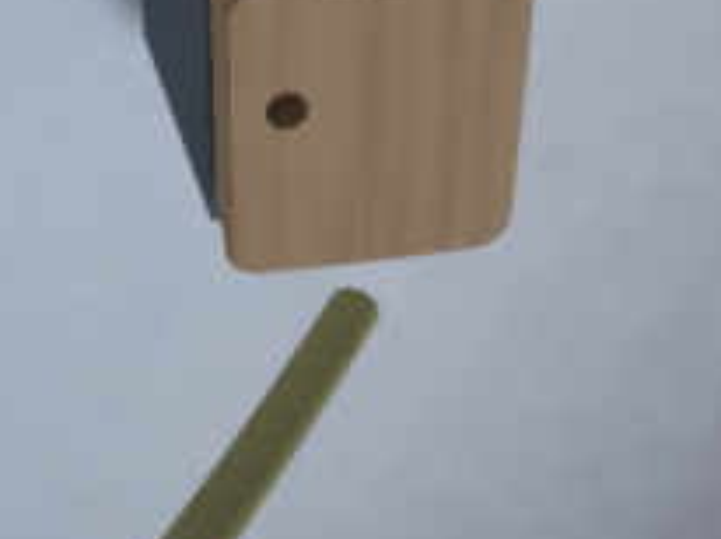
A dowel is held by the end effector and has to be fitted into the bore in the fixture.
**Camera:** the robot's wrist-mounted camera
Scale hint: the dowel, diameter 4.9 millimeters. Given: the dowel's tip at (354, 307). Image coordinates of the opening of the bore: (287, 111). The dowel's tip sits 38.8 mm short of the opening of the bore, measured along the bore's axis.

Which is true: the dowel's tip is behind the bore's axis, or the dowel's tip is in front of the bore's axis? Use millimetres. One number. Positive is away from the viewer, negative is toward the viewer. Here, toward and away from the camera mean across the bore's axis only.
-2.5
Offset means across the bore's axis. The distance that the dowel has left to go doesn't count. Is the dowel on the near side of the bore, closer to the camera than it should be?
Yes
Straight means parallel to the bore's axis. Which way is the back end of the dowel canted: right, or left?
It's canted left.
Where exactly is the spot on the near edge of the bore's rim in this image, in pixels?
(282, 93)
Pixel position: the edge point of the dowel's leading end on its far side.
(358, 327)
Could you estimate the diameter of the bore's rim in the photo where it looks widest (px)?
44
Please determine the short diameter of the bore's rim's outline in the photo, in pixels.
36
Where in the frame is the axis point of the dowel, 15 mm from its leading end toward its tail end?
(283, 419)
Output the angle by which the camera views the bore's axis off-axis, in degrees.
34
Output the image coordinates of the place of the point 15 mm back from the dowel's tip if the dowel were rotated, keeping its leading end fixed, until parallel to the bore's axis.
(385, 423)
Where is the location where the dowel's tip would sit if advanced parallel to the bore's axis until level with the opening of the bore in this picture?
(294, 90)
